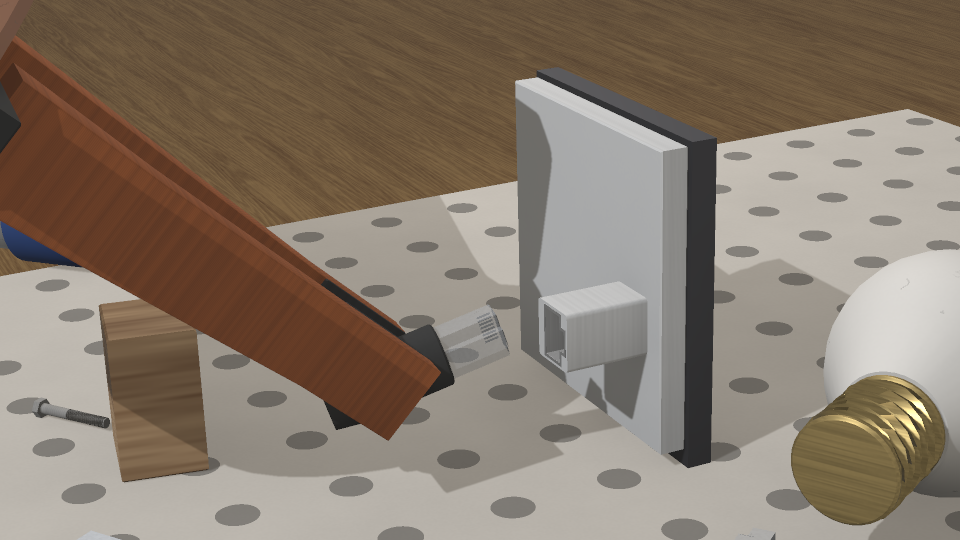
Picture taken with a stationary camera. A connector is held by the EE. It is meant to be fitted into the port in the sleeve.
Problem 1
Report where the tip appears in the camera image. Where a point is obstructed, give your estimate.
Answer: [499, 329]
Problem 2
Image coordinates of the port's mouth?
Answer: [552, 335]
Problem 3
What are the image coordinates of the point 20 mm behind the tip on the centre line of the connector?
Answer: [423, 361]
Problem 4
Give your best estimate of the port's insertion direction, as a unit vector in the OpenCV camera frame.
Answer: [0.90, -0.18, 0.40]
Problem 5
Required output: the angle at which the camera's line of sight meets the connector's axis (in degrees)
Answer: 83
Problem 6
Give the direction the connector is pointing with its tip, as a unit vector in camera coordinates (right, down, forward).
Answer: [0.92, -0.38, 0.12]
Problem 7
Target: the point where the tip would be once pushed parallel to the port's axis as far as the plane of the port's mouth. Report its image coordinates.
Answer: [538, 321]
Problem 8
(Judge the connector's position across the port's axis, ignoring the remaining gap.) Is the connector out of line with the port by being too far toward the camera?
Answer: No
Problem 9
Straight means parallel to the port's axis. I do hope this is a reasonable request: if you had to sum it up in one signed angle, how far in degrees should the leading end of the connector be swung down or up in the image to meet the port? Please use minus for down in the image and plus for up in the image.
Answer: -11°
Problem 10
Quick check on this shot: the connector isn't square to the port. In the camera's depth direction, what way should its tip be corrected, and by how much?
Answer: Away from the camera, 17°
